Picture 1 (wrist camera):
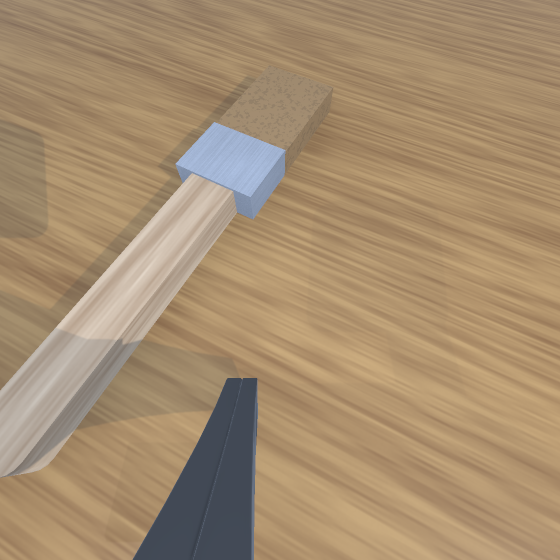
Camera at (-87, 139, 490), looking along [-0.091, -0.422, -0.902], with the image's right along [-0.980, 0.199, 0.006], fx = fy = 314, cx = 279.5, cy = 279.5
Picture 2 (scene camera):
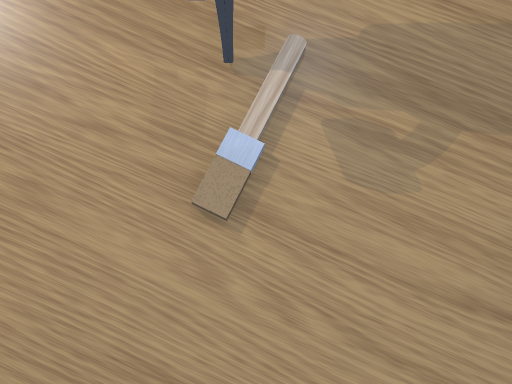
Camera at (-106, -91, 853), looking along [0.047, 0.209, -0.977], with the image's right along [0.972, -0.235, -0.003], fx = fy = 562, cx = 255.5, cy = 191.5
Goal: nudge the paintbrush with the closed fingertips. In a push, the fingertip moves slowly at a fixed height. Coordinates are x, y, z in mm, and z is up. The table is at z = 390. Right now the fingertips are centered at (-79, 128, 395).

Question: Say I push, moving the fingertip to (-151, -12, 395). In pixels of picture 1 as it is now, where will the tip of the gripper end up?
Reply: (344, 70)

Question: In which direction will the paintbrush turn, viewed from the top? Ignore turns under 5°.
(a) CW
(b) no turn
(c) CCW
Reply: b

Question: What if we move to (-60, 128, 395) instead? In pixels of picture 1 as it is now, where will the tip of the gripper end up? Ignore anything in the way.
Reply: (173, 409)
